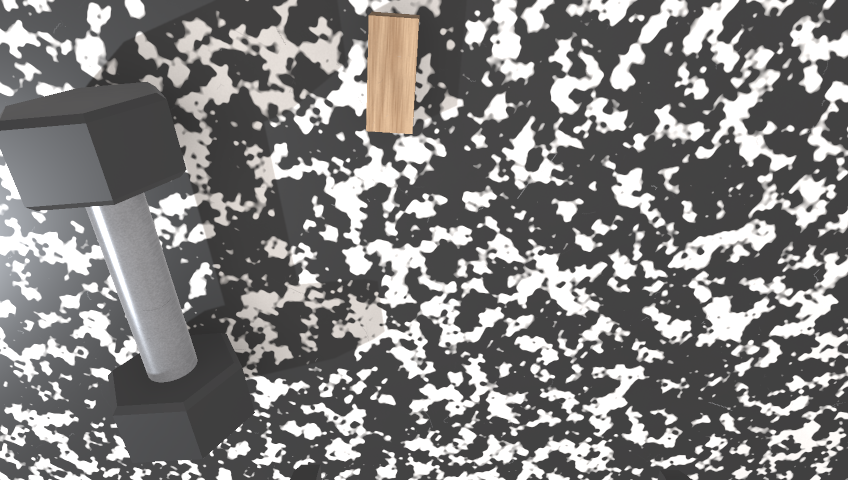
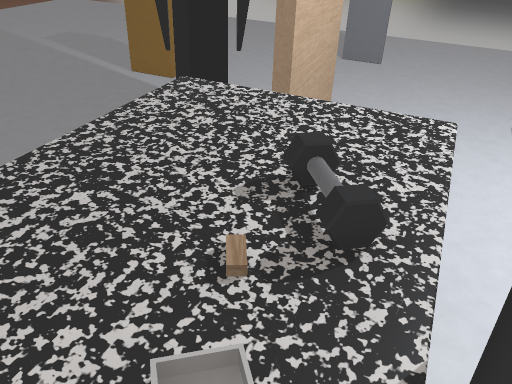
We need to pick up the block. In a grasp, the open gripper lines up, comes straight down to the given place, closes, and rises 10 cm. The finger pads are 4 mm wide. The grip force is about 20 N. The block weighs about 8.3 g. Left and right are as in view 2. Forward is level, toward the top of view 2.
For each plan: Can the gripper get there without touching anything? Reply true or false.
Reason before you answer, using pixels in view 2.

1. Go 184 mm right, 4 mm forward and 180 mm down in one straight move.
Path of the gripper's tip: [203, 50] to [385, 231]
Height above the table: 202 mm to 22 mm
After 219 mm, a finger hits the dumbbell at [336, 209].
Answer: false
